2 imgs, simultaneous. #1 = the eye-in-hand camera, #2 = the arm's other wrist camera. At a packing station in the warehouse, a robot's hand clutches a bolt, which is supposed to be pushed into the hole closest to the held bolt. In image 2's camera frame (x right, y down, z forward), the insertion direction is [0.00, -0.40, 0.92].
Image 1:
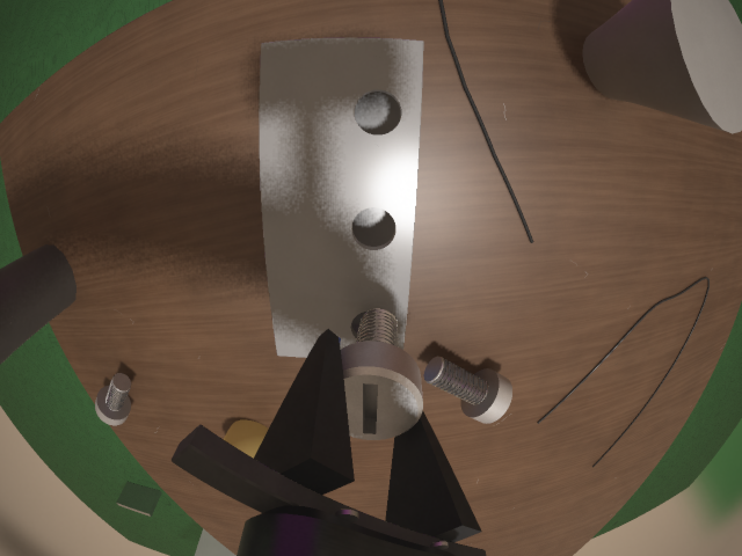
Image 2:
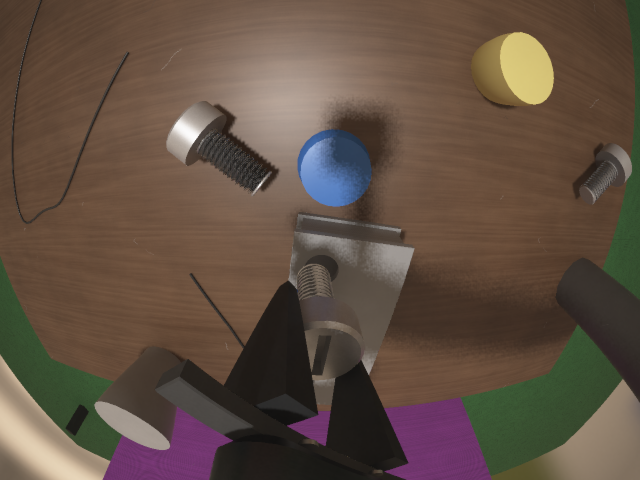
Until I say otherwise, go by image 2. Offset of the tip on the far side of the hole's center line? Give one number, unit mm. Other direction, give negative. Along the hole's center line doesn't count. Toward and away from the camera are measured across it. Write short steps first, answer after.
Image 2: tip at [313, 276], hole at [321, 270]
Image 1: tip at [378, 324], hole at [370, 327]
Let g be the gap along the axis, d the offset away from image 2's camera, and s the offset to the right in image 2
s ≈ -4.7 mm
In image 2 it looks 3.9 mm out along the axis: 0.5 g + 0.87 d + 0.02 s = 3.9
In image 1 it looks -1.8 mm out along the axis: 0.54 g - 0.84 d + 0.09 s = -1.8
Solving: g = 2.4 mm, d = 3.2 mm
=> 3.2
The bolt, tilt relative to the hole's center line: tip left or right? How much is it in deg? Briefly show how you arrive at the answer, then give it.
Tip at [313, 276]
50 mm back along its center line: [318, 337]
If it were straight, that would be at [311, 334]
The difference has a component of 7.7 px right
At about 2.25 px/mm, that's 7.7 / 2.25 = 3.4 mm
Its back end leans asin(3.4 / 50) = 4° that way, so its tip points left
=> 4° left
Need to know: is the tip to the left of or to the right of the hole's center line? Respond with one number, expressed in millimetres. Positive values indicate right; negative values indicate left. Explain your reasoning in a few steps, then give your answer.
Tip at [313, 276], hole at [321, 270]
Gap along the axis ≈ 2.5 mm
Pushed straight in, it lands at [313, 274]
Its miss has a component of 7.9 px left
Scale that way ≈ 1.67 px/mm
Offset = 7.9 / 1.67 = 4.7 mm
=> -4.7
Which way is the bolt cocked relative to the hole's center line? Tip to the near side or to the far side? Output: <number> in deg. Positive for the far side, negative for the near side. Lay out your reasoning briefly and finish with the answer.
If it were straight, the bolt would be seen about 31° from end-on
It's seen about 33° from end-on
Its back end leans 33 - 31 = 2° to the far side, so its tip points to the near side
=> -2
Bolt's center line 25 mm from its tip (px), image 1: [376, 352]
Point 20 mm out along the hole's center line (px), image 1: [370, 350]
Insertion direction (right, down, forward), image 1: [0.00, -0.40, 0.92]
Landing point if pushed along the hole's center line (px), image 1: [378, 321]
